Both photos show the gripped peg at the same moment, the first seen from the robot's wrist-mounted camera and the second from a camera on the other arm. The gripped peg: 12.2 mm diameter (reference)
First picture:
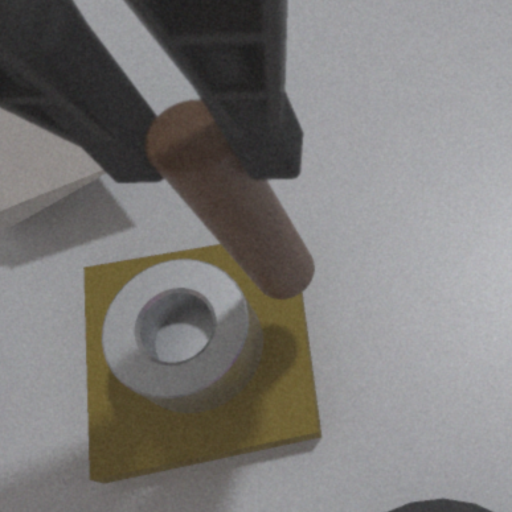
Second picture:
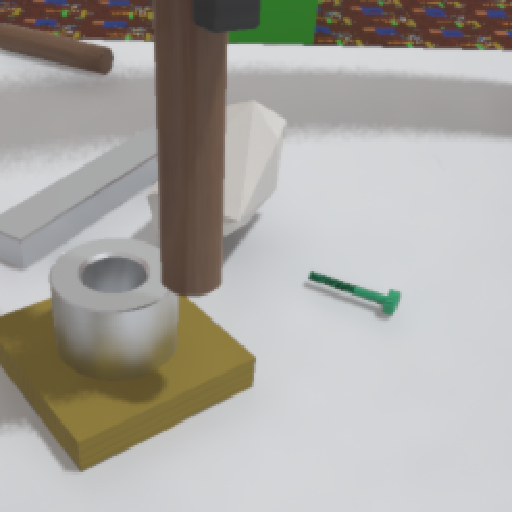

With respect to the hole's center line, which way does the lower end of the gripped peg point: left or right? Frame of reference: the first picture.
right
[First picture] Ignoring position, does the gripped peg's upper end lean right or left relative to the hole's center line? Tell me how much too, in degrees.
5° left
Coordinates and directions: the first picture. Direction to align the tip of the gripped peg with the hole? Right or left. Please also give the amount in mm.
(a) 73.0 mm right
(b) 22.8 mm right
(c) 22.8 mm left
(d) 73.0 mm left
c
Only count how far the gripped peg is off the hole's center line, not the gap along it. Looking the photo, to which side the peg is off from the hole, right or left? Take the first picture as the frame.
Right
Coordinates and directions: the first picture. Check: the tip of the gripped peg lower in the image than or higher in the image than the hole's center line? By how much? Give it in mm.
9.3 mm higher
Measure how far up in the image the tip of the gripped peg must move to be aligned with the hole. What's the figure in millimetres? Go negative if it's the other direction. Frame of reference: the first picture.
-9.3
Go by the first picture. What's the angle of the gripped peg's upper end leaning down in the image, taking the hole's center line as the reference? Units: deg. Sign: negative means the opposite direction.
0
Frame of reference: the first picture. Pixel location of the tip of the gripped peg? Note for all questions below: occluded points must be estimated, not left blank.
(285, 271)
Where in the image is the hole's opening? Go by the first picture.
(175, 325)
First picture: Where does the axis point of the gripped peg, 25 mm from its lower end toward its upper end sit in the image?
(254, 227)
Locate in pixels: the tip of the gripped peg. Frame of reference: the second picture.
(191, 282)
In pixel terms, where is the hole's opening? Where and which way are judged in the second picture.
(114, 272)
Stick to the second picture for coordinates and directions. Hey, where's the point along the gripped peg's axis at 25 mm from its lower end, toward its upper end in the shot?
(191, 165)
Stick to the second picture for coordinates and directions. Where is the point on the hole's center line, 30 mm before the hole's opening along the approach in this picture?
(108, 150)
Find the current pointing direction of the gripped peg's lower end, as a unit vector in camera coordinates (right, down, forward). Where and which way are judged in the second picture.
[0.00, 0.82, 0.57]
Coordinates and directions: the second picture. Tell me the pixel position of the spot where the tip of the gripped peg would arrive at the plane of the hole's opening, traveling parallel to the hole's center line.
(190, 321)
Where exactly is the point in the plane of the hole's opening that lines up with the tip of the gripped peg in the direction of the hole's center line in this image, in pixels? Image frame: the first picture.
(291, 285)
